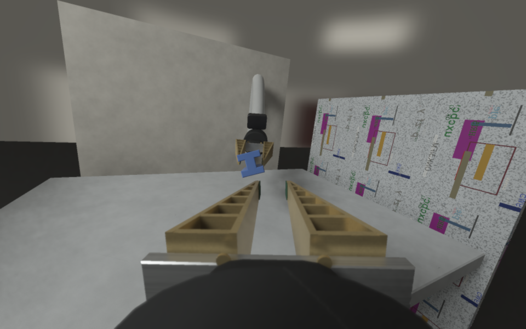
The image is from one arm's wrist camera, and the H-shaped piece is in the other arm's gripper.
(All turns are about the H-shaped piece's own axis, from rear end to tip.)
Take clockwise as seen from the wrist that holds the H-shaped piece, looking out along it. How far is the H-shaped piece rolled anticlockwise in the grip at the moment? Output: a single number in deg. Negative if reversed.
-18.9
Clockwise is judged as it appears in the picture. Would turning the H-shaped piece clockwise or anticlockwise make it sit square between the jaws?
Clockwise
